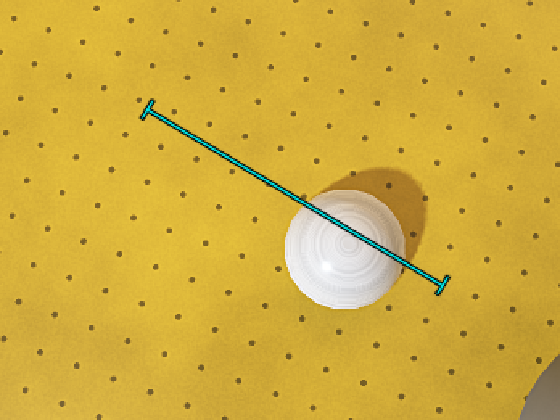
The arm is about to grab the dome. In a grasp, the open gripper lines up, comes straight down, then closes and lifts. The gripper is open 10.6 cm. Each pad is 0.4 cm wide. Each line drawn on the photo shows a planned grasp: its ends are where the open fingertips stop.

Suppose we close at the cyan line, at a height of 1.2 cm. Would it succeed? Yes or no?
No
